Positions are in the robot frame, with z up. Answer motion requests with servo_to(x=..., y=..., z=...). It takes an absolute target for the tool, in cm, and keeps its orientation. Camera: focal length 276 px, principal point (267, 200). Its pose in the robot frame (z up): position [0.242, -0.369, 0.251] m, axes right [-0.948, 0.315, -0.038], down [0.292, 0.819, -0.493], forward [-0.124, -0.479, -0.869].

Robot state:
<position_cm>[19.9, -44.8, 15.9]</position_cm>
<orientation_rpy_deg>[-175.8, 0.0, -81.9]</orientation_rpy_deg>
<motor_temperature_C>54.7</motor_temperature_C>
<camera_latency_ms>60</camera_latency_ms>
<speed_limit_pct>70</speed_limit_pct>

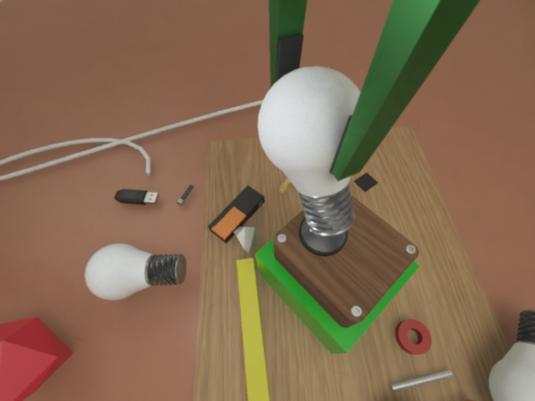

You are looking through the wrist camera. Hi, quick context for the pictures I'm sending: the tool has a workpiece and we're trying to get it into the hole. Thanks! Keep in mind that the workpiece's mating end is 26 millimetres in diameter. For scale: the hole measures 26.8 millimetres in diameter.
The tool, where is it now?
[19.9, -44.8, 15.9]
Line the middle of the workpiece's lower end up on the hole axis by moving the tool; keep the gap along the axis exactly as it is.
servo_to(x=19.9, y=-45.1, z=15.9)
